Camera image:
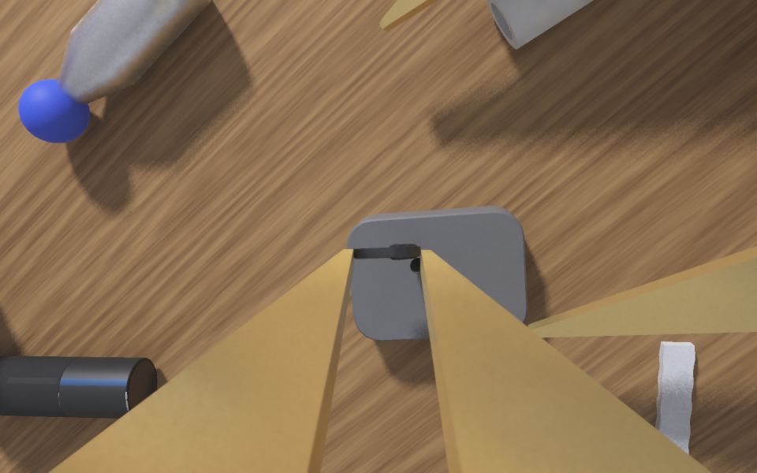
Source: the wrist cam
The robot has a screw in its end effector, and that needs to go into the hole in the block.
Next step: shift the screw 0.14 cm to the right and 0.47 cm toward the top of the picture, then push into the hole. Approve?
No. That move goes the wrong way. Swing the screw's rear end 16° to the right and 9° toward the bottom of the picture, pivoting on its tip. Move the screw 0.14 cm to the right and 0.47 cm toward the bottom of the picture. Then slide it straight in.

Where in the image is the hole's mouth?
(418, 265)

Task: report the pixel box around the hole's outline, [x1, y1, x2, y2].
[410, 257, 427, 274]

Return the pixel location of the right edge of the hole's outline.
(427, 266)

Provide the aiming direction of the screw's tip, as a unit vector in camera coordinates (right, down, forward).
[0.38, 0.01, 0.93]

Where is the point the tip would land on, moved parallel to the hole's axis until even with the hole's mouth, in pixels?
(413, 248)

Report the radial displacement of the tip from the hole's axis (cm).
0.49 cm
